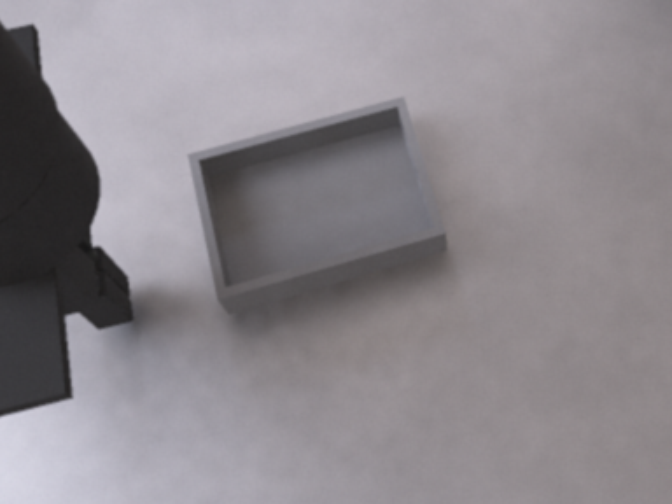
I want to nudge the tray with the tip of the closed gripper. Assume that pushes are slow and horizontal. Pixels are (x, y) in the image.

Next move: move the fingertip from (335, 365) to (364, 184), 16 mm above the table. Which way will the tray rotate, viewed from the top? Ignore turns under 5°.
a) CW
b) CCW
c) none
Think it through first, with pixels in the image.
In the image, it goes mostly up.
The center of mass is at (319, 205). Projected to the push's height, it's at (317, 198).
The push's line passes right of the center of mass.
Pushing up, right of the center of mass, turns it counterclockwise.
Answer: b
